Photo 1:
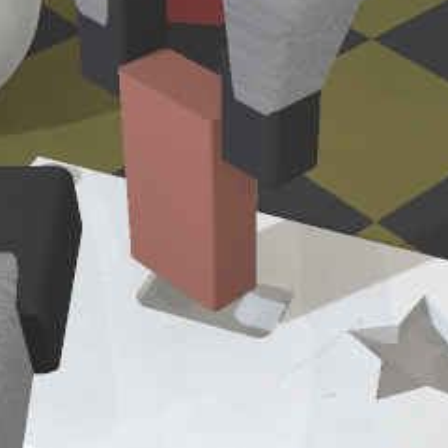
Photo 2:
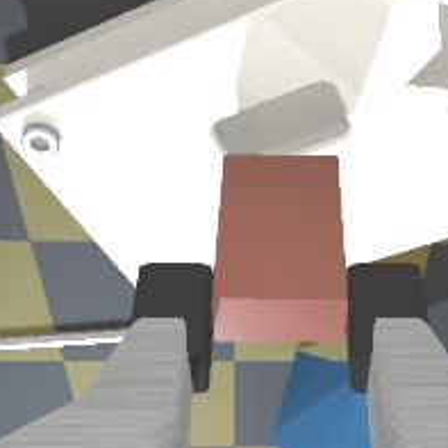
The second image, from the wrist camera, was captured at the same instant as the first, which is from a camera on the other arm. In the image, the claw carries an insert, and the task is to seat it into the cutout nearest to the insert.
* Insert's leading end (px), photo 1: (193, 271)
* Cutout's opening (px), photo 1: (215, 294)
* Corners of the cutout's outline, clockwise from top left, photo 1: (168, 254), (294, 288), (266, 337), (136, 301)
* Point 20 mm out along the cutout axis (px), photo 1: (210, 184)
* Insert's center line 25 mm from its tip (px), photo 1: (188, 116)
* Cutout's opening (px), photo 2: (281, 130)
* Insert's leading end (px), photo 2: (280, 176)
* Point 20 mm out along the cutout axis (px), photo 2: (286, 221)
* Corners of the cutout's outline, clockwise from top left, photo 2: (209, 126), (329, 80), (353, 133), (239, 174)
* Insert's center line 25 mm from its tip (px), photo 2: (279, 294)
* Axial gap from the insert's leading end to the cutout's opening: 7 mm
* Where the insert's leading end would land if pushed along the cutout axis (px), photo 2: (279, 148)
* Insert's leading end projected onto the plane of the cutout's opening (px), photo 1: (195, 305)

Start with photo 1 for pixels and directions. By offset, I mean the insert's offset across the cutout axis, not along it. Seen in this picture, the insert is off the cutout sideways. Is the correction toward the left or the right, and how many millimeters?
Toward the right, 3 mm

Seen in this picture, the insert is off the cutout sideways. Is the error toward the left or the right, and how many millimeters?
Toward the left, 3 mm

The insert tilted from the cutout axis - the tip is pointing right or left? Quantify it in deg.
Left, 1°

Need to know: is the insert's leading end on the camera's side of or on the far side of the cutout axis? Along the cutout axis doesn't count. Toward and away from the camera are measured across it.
Camera's side

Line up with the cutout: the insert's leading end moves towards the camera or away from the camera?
Away

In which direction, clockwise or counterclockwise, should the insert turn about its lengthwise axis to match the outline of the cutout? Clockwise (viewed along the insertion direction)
Counterclockwise

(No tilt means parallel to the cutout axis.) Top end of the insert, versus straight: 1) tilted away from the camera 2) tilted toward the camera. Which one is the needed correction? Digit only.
2

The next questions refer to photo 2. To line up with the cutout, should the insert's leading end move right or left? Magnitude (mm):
0 mm
